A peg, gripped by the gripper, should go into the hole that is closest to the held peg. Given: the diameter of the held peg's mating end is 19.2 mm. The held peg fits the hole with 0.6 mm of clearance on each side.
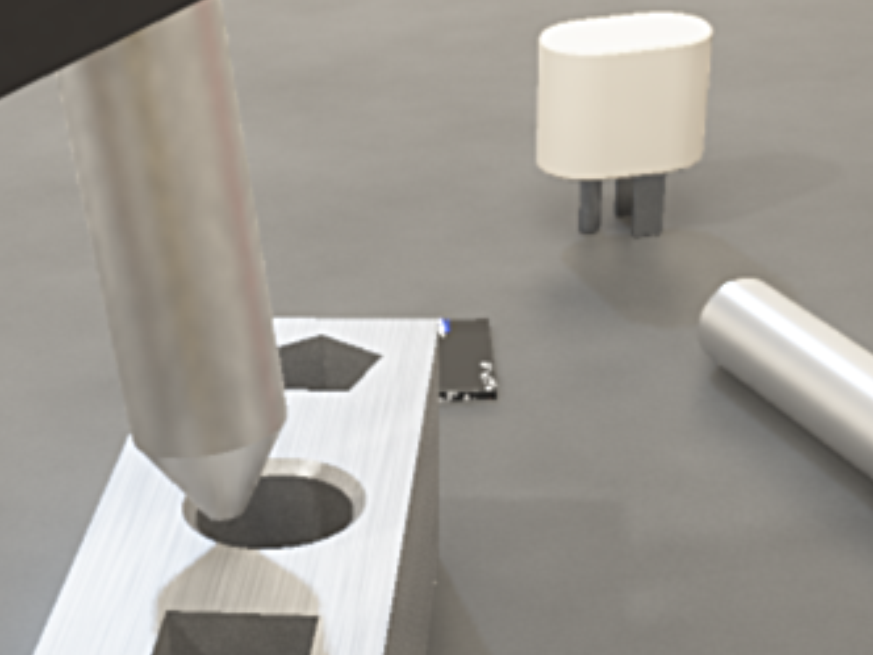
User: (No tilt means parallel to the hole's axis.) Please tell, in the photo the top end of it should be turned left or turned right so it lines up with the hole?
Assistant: right

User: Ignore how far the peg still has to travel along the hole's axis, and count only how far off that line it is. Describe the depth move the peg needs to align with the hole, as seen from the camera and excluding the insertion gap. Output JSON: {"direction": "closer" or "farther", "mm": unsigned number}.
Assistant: {"direction": "farther", "mm": 7.3}

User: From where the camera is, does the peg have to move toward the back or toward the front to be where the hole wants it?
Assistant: back

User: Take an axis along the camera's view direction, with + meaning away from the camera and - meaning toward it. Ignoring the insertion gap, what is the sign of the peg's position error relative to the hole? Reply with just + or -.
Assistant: -

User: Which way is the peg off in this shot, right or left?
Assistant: It's off to the left.

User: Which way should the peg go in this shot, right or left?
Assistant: It should go right.

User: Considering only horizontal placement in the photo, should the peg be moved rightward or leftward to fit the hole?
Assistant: It should be moved rightward.

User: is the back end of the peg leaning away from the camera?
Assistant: yes

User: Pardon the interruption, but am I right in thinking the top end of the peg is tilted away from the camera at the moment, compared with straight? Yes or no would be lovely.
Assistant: Yes
